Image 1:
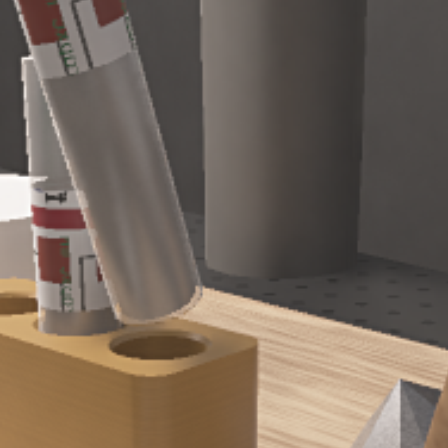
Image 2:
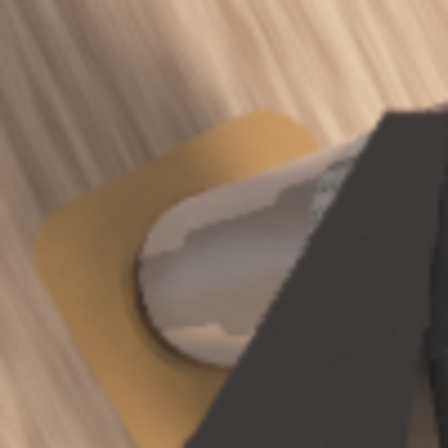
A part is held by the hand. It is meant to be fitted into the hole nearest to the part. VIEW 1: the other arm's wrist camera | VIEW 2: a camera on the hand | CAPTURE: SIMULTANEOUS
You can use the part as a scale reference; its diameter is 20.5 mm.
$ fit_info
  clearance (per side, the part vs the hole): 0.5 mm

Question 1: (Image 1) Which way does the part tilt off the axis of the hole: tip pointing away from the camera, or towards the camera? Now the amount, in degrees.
Away, 9°
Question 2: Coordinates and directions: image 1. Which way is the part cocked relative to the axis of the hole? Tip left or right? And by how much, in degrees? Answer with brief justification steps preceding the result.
Tip at (160, 306)
50 mm back along its center line: (94, 85)
If it were straight, that would be at (155, 70)
The difference has a component of 60.1 px left
At about 4.88 px/mm, that's 60.1 / 4.88 = 12.3 mm
Its tail end leans asin(12.3 / 50) = 14° that way, so its tip points right
Final answer: Right, 14°
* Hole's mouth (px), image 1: (159, 344)
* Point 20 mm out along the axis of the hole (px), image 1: (157, 257)
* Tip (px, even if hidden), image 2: (223, 278)
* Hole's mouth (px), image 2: (221, 286)
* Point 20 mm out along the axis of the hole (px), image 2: (227, 288)
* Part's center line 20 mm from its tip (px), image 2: (282, 266)
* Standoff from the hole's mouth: 9.1 mm
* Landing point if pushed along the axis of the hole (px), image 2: (221, 278)
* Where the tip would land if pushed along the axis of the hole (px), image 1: (160, 345)
